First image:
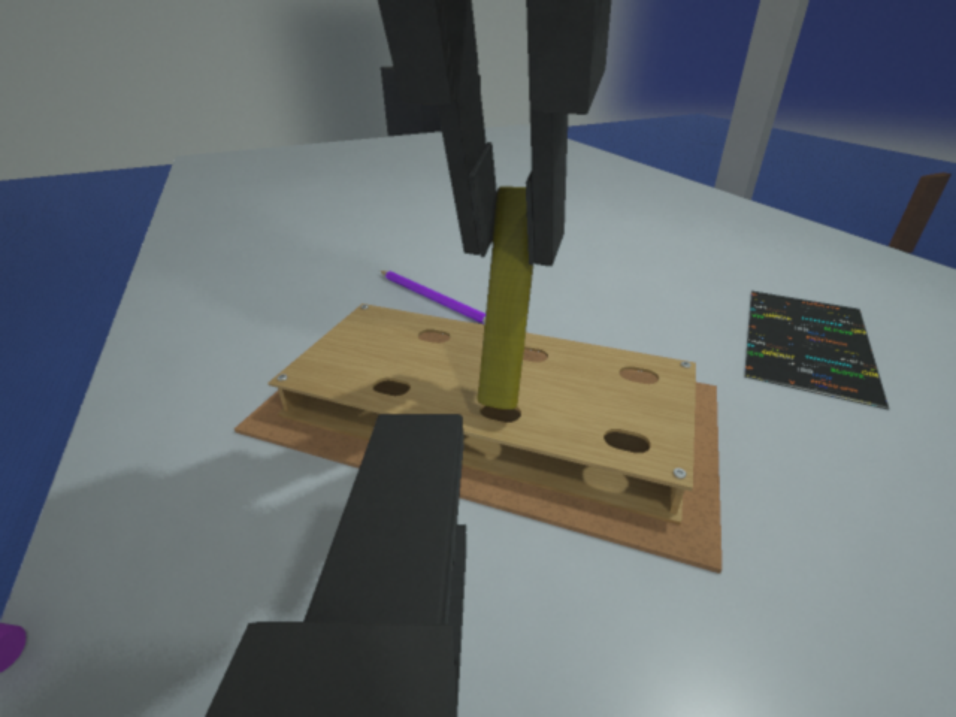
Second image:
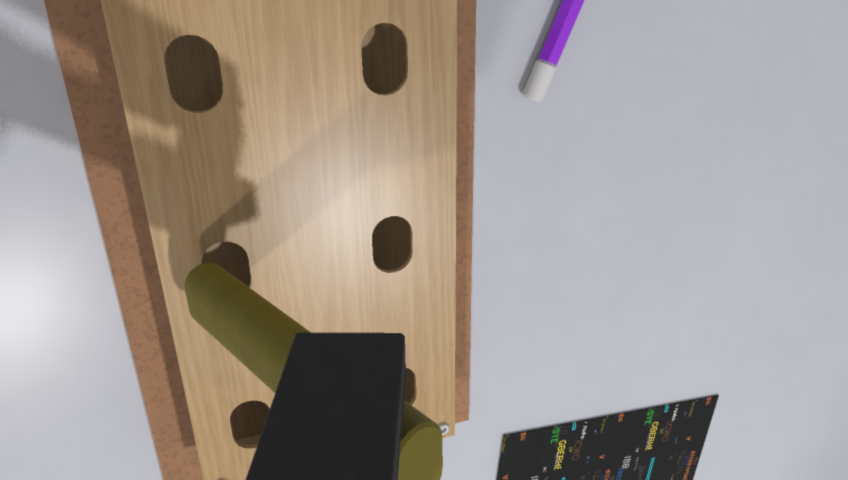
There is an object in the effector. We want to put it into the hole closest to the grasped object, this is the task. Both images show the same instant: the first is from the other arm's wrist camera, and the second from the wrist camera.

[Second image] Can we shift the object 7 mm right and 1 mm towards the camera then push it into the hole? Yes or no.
No. Swing the object's rear end 22 degrees left and 2 degrees away from the camera, pivoting on its tip. Then make that move, and guide it straight in.

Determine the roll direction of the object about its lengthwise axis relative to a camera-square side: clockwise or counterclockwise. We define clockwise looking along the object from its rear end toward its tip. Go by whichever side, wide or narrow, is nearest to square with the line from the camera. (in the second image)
clockwise
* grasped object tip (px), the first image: (497, 404)
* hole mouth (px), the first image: (500, 411)
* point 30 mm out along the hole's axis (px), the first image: (501, 361)
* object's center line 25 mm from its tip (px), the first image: (502, 352)
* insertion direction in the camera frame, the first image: [0.01, 0.83, 0.56]
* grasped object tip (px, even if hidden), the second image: (206, 292)
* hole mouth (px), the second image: (226, 272)
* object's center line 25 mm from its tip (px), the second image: (246, 324)
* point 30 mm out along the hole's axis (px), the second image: (235, 321)
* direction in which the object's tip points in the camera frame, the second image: [-0.66, -0.29, 0.70]
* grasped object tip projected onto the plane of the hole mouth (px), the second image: (205, 277)
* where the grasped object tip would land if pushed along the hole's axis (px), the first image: (497, 420)

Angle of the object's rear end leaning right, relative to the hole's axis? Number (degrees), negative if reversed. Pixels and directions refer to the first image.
5
